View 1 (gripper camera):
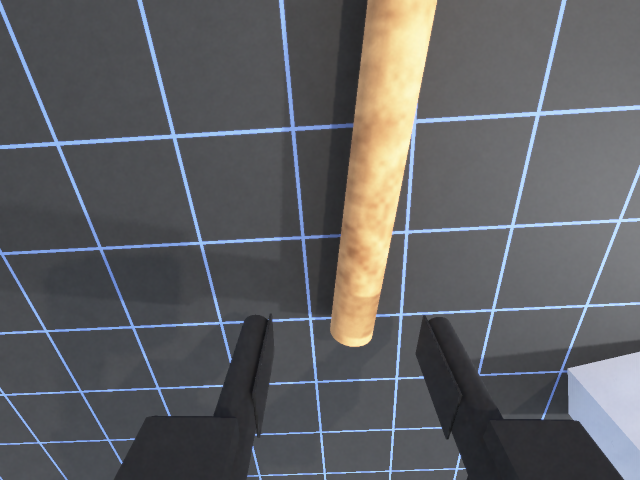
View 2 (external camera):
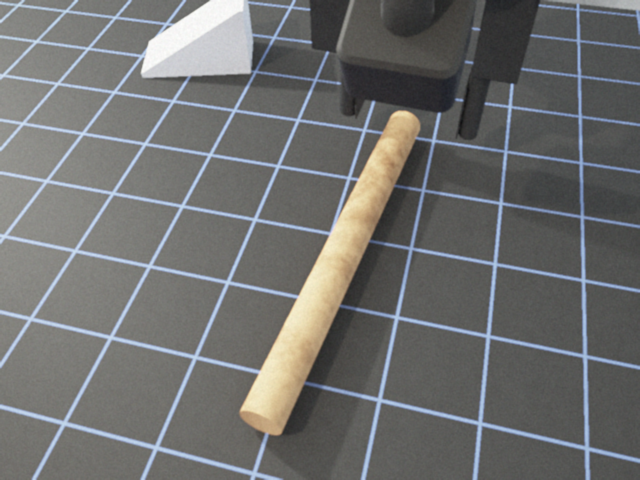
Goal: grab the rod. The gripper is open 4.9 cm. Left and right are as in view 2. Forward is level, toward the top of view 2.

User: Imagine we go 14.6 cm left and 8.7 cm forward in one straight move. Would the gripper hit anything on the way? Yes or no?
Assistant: Yes
